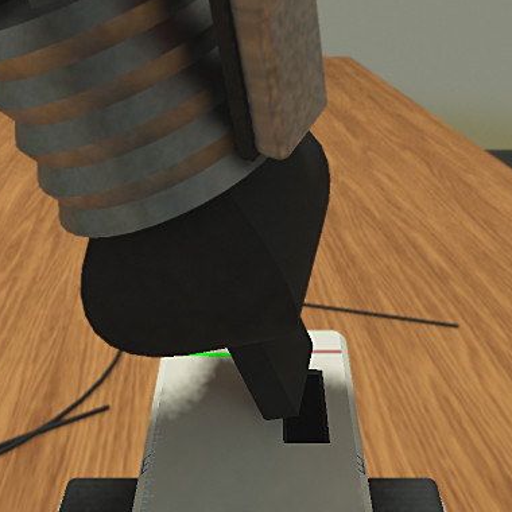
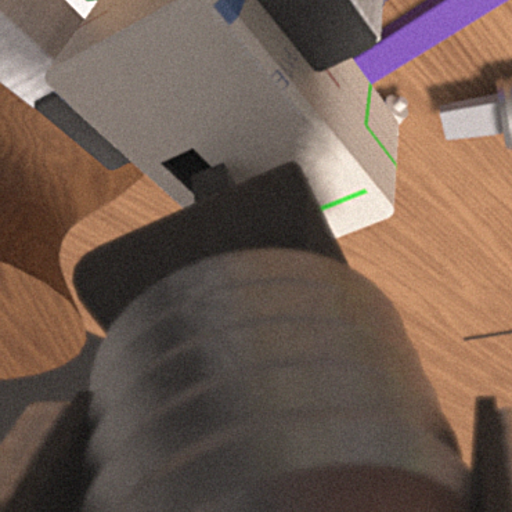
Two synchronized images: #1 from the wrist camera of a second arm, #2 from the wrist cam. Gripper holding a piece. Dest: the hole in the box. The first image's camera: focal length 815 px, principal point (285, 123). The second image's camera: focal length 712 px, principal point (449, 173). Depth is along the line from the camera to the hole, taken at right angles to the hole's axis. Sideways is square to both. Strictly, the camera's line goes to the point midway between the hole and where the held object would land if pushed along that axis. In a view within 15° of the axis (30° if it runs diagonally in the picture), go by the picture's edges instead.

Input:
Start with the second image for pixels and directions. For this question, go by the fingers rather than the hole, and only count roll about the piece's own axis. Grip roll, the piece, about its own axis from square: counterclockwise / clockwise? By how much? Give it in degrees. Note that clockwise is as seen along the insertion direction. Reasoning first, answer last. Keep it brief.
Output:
Across its leading end, its midline runs from (214, 210) to (243, 197)
Square in the fingers, that would run from (212, 206) to (244, 201)
So it's rolled about 19° counterclockwise
So: counterclockwise, 19°
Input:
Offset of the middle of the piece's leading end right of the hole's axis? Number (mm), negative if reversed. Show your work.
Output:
Leading end at (228, 203), hole at (211, 189)
Gap along the axis ≈ 1.8 mm
Pushed straight in, it lands at (231, 195)
Its miss has a component of 20.6 px right
Scale that way ≈ 6.74 px/mm
Offset = 20.6 / 6.74 = 3.1 mm
So: 3.1
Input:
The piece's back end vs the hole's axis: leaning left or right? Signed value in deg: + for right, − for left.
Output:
13
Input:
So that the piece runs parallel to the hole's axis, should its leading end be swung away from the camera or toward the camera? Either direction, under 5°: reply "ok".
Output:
toward
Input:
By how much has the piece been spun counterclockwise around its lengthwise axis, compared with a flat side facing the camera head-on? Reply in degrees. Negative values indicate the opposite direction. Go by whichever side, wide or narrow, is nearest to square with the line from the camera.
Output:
16
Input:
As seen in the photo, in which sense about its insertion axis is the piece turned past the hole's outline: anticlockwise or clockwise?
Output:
clockwise
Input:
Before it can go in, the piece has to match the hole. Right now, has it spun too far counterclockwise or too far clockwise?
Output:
clockwise
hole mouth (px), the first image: (304, 403)
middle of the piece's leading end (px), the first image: (291, 382)
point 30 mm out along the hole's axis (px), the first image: (311, 218)
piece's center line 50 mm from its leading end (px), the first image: (145, 84)
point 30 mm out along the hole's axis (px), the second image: (155, 357)
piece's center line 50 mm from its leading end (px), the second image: (278, 461)
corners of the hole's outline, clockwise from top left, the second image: (165, 164), (192, 151), (255, 213), (228, 224)
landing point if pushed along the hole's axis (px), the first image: (290, 392)
